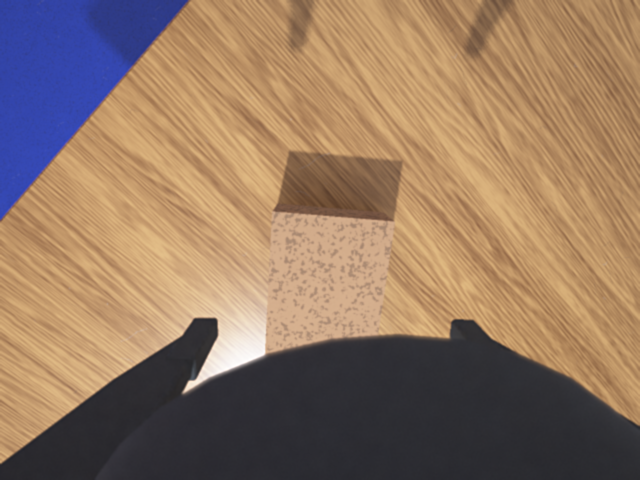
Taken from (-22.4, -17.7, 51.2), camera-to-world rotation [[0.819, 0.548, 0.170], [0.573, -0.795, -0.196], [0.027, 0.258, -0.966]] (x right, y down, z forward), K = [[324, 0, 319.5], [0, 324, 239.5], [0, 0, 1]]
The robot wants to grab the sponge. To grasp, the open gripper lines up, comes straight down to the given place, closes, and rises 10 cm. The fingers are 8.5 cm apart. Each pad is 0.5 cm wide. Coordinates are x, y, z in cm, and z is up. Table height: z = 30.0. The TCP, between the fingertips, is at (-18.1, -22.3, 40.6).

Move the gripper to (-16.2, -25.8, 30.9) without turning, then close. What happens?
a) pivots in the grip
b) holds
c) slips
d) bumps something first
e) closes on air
b
